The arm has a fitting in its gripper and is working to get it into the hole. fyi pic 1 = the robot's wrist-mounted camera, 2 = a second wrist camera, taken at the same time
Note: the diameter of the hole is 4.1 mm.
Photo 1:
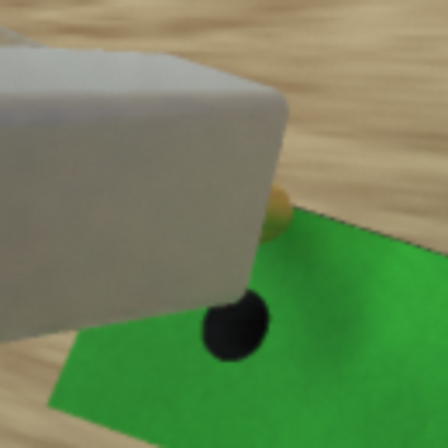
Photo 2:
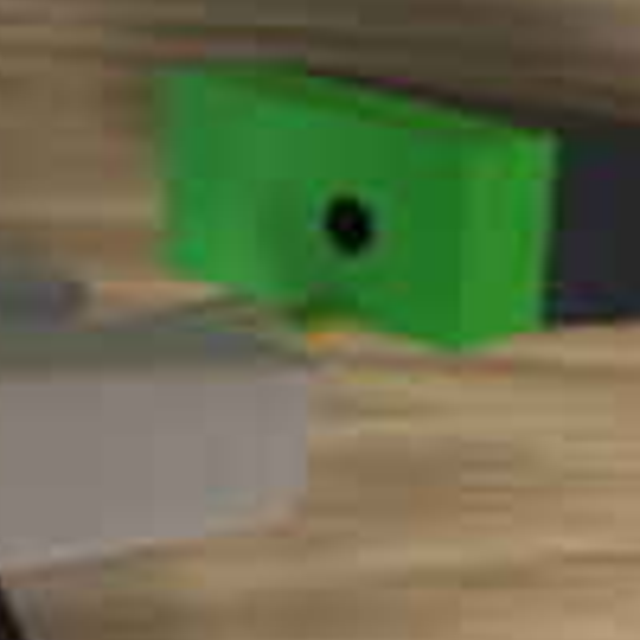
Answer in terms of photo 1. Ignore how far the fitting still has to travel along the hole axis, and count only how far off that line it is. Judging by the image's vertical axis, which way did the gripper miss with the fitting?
Up

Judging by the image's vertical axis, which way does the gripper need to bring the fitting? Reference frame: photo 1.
Down

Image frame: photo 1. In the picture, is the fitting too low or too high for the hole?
It's too high in the picture.
